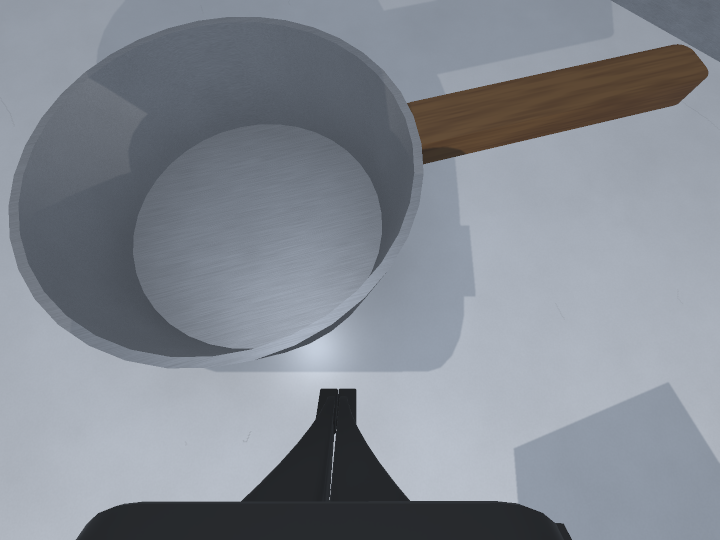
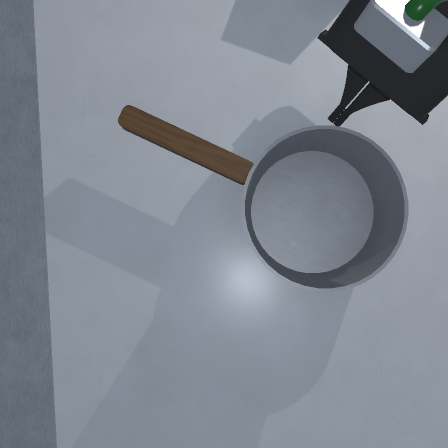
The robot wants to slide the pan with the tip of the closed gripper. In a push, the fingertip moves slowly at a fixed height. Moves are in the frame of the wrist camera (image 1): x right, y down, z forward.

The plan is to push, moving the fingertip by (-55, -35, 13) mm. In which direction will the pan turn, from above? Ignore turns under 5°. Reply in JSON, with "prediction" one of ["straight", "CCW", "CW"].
{"prediction": "CW"}

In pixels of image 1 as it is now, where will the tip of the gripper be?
(221, 308)

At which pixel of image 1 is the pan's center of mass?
(266, 203)

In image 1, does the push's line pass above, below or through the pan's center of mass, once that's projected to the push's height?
Below it

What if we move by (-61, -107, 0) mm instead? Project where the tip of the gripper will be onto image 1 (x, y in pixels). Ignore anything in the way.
(194, 143)

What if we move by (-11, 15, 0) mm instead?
(312, 431)

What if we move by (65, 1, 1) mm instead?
(490, 396)
